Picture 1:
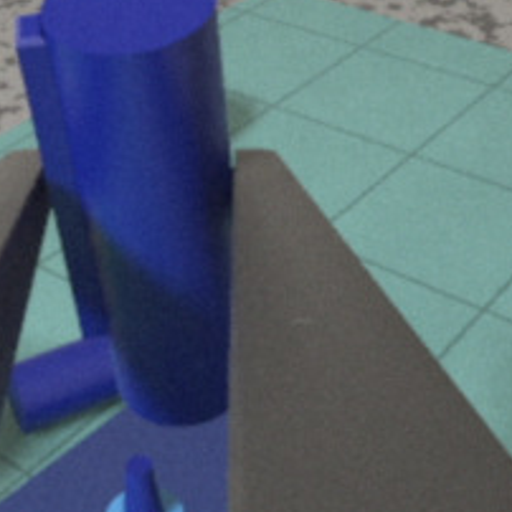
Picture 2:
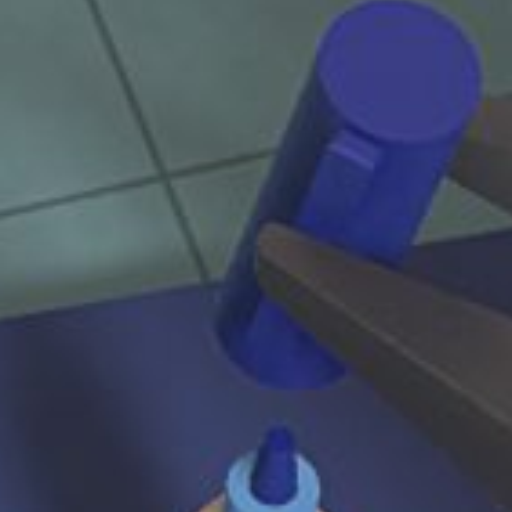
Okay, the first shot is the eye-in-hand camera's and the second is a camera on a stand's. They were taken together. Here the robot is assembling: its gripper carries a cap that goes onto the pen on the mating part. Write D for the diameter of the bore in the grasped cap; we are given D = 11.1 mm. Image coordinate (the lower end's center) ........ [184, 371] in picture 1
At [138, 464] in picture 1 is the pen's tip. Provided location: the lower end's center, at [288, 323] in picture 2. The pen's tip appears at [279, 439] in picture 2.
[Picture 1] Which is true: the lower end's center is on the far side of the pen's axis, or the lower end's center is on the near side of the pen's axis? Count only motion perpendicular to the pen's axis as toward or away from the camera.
far side
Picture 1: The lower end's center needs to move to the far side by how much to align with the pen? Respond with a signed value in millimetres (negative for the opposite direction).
-2.6
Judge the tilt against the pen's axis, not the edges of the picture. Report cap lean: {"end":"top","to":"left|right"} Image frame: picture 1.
{"end":"top","to":"left"}
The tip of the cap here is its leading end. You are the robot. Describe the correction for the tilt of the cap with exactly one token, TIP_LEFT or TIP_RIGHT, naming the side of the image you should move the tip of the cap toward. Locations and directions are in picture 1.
TIP_LEFT
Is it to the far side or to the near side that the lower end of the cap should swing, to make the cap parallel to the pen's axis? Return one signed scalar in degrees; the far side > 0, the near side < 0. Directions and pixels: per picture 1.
-9
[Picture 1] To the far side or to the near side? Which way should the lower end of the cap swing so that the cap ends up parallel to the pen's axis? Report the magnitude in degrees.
9° to the near side
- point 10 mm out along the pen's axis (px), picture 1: [131, 394]
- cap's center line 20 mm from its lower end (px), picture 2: [333, 220]
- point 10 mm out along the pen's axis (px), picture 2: [288, 378]
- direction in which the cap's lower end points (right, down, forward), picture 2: [-0.12, 0.51, 0.85]
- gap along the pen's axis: 9.9 mm
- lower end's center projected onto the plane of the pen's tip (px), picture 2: [280, 383]
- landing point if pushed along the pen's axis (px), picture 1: [189, 440]
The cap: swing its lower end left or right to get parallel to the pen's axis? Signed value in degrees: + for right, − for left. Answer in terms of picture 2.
8
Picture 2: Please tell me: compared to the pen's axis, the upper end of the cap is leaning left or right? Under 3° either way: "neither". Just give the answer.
right
